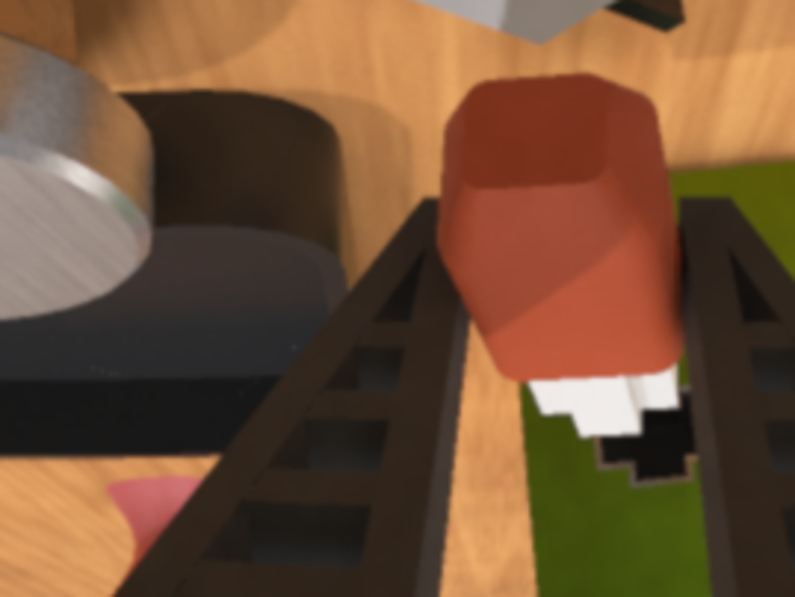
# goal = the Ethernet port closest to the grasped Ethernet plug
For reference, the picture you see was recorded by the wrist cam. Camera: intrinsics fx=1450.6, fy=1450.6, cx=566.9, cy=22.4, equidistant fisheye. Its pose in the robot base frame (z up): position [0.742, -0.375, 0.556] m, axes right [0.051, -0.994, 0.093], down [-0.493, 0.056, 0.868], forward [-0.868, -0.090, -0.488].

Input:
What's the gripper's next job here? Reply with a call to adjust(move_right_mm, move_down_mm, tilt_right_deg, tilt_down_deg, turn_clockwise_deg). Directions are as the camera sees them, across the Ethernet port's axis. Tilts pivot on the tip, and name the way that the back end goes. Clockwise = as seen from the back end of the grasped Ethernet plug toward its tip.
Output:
adjust(5.0, -2.3, 7, 7, -5)
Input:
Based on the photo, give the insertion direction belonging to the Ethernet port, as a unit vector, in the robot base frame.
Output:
[-1.00, -0.07, 0.00]
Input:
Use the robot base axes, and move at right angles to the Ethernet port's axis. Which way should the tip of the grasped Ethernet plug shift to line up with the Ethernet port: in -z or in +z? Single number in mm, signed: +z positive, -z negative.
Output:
-2
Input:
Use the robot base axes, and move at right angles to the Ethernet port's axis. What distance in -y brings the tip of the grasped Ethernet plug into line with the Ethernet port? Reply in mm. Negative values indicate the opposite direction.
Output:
5
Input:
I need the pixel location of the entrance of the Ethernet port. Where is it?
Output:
(655, 426)
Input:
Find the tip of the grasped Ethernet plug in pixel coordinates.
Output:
(610, 376)
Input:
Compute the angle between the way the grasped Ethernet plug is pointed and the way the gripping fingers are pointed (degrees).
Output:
57°
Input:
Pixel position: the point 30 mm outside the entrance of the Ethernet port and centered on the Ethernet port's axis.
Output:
(667, 348)
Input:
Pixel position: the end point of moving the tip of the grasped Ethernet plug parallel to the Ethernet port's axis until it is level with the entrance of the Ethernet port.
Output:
(609, 448)
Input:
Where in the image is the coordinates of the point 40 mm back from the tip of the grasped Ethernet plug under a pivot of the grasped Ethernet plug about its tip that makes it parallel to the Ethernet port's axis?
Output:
(612, 204)
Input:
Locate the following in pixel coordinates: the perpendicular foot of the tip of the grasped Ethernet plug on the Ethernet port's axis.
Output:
(667, 349)
